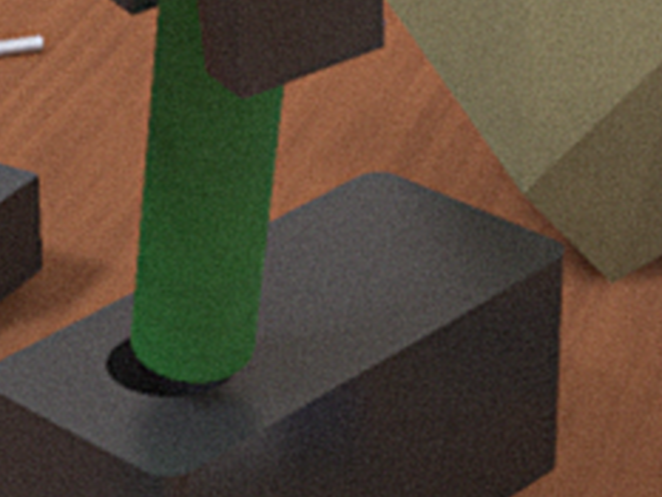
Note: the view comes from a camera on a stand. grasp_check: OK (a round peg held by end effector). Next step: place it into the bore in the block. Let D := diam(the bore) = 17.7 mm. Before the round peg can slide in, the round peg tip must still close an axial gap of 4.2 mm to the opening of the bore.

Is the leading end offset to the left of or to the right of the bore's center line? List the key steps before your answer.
Leading end at (191, 351), bore at (171, 362)
Gap along the axis ≈ 4.2 mm
Pushed straight in, it lands at (192, 379)
Its miss has a component of 19.9 px to the right
Scale that way ≈ 7.53 px/mm
Offset = 19.9 / 7.53 = 2.6 mm
Answer: Right
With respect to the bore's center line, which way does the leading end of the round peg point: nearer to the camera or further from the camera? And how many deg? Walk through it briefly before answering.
If it were straight, the round peg would be seen about 59° from end-on
It's seen about 49° from end-on
Its upper end leans 59 - 49 = 10° nearer to the camera, so its leading end points further from the camera
Answer: Further, 10°
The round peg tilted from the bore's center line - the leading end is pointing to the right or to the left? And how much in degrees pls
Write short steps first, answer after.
Leading end at (191, 351)
30 mm back along its center line: (209, 170)
If it were straight, that would be at (186, 148)
The difference has a component of 21.7 px to the right
At about 7.89 px/mm, that's 21.7 / 7.89 = 2.8 mm
Its upper end leans asin(2.8 / 30) = 5° that way, so its leading end points to the left
Answer: Left, 5°
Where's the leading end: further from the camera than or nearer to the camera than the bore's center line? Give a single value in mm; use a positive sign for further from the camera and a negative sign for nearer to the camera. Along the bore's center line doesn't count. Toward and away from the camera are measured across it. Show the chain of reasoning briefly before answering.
Leading end at (191, 351), bore at (171, 362)
Gap along the axis ≈ 4.2 mm
Pushed straight in, it lands at (192, 379)
Its miss has a component of 17.2 px nearer to the camera
Scale that way ≈ 3.93 px/mm
Offset = 17.2 / 3.93 = 4.4 mm
Answer: -4.4
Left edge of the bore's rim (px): (105, 363)
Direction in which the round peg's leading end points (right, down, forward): [-0.06, 0.82, 0.57]
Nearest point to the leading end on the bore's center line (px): (171, 335)
